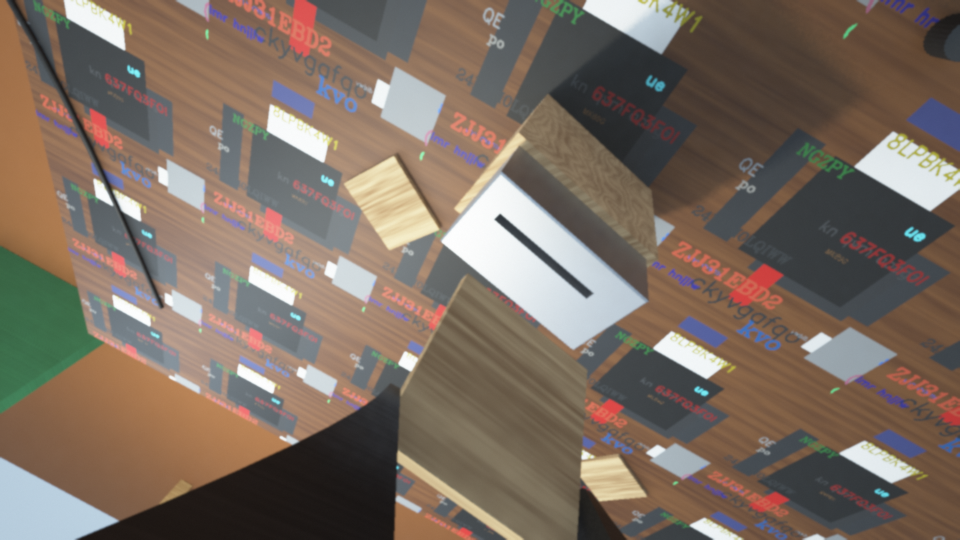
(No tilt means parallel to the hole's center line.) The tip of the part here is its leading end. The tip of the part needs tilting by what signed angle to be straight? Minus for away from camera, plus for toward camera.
+3°
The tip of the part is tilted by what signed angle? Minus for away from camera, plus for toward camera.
-3°
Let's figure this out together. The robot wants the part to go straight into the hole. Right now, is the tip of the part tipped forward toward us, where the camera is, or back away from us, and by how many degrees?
Back away from us, 3 degrees.
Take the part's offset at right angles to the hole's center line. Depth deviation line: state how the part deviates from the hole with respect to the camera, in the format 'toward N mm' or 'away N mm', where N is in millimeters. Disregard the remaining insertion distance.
toward 0.9 mm
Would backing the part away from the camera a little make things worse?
No
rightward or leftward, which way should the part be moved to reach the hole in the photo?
leftward
